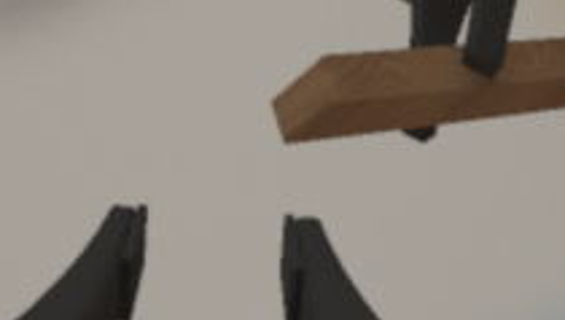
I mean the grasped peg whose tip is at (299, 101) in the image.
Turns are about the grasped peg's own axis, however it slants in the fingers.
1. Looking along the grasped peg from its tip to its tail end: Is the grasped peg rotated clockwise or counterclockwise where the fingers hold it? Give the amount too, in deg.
Clockwise, 8°

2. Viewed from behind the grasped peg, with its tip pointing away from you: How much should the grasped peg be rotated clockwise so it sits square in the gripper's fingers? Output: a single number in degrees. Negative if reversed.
8

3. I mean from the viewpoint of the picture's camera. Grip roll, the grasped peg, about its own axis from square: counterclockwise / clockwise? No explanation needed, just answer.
Clockwise
